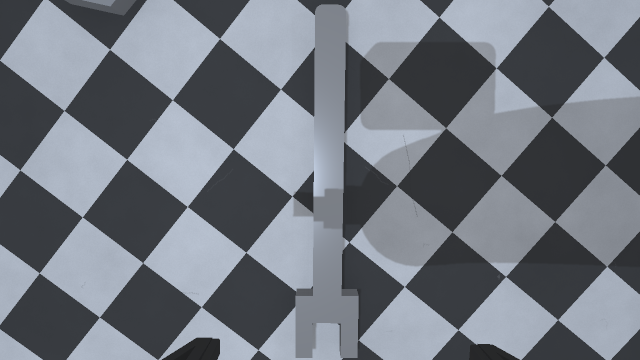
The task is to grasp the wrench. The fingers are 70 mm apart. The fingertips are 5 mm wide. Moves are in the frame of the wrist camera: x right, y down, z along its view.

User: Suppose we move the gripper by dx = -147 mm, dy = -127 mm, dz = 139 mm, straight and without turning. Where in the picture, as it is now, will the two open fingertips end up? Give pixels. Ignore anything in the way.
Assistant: (70, 64) and (170, 67)

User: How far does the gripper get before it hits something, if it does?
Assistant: About 230 mm
